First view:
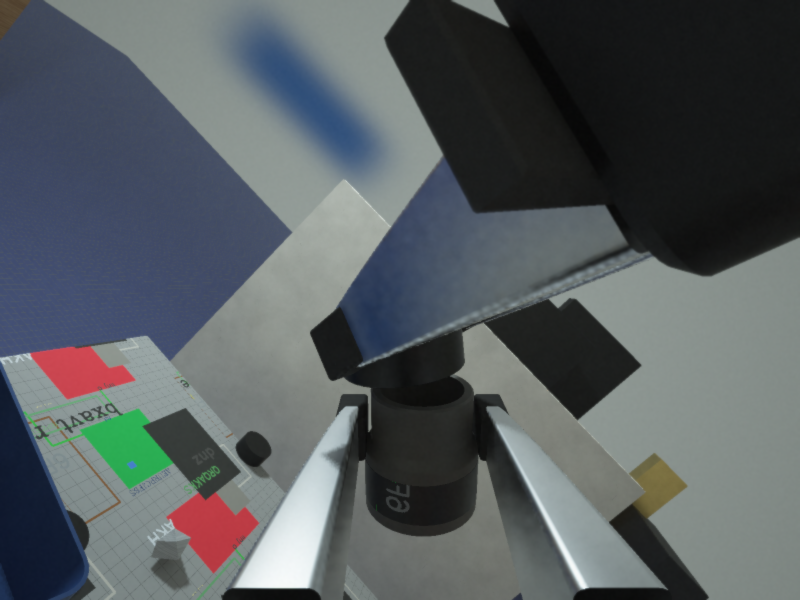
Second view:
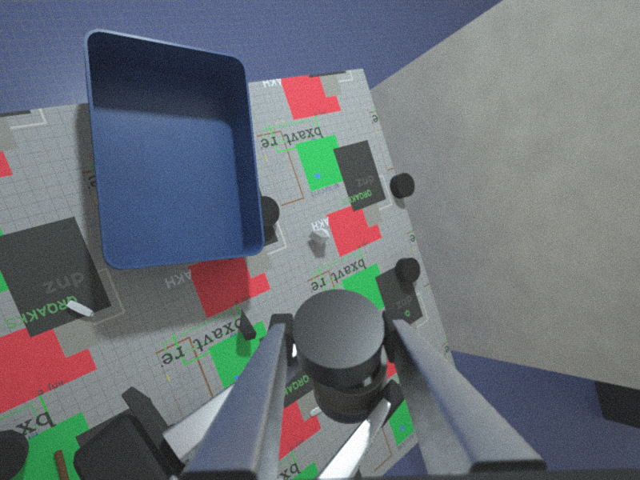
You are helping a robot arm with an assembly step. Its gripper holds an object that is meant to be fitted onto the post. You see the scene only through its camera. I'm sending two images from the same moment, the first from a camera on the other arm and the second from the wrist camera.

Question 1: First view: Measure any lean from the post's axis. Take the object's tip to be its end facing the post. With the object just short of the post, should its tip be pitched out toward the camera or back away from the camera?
Back away from the camera

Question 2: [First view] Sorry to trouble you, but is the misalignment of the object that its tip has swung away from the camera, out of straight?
No

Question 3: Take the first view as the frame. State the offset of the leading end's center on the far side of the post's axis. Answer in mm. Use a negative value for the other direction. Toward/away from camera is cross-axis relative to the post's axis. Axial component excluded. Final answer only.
-3.0

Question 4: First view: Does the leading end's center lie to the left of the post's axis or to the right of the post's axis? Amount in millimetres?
6.0 mm left

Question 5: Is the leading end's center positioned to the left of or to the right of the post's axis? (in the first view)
left

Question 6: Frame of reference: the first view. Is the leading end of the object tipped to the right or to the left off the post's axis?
right

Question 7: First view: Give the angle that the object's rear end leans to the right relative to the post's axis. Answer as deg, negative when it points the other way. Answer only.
-7

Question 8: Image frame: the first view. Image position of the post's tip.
(422, 387)

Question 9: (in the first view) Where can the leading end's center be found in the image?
(403, 366)

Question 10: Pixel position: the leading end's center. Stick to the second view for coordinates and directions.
(338, 346)

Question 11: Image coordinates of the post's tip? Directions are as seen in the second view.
(351, 358)

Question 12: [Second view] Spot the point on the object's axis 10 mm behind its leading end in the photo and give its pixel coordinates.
(338, 334)

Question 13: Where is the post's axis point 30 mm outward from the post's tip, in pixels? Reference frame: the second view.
(355, 330)

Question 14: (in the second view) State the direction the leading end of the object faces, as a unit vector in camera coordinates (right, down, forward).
[0.05, 0.72, 0.70]

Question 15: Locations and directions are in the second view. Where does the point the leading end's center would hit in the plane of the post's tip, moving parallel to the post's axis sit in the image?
(338, 353)

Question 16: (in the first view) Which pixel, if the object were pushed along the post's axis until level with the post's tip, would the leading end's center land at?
(403, 391)

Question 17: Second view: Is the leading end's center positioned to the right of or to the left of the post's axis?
left
